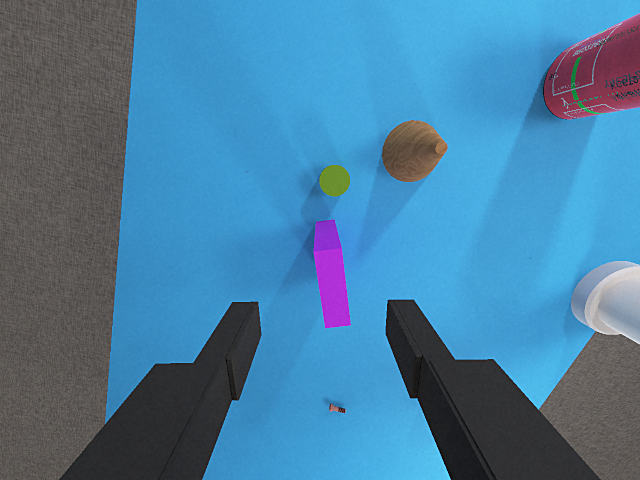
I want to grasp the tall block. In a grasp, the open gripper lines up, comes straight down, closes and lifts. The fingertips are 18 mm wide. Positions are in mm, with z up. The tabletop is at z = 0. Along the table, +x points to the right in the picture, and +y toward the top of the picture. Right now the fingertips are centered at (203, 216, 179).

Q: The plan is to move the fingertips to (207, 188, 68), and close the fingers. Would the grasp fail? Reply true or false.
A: false

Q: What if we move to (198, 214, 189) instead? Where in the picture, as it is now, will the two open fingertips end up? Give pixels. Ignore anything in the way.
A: (243, 337) and (379, 335)

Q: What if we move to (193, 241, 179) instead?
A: (233, 267) and (367, 265)

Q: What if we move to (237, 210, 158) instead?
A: (333, 304) and (439, 302)

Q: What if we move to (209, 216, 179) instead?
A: (274, 317) and (400, 316)
